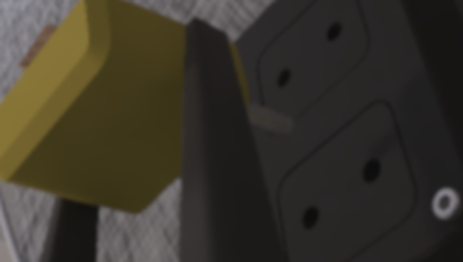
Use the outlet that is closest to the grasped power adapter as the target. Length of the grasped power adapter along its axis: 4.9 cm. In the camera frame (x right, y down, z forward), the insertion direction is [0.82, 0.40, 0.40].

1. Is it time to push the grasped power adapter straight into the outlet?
Not yet. Tilt the grasped power adapter's rear end 4 deg toward the top of the picture and 5 deg away from the viewer, pivoting on its leading end. Roll it 2 deg clockwise, as seen from its rear end. Shift the grasped power adapter 0.7 mm toward the bottom of the picture and 0.6 mm away from the viewer. Then guide it straight in.

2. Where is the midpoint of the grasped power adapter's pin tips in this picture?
[257, 155]

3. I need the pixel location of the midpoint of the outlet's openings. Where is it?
[340, 194]

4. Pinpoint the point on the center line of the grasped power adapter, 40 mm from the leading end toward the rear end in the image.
[83, 99]

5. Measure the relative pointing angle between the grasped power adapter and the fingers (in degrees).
79 deg

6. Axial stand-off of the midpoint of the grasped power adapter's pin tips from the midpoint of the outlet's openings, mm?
23.0 mm

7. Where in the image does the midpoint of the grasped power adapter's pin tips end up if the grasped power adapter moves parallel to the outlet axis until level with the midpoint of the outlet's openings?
[342, 192]

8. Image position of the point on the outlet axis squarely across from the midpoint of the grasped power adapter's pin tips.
[254, 158]
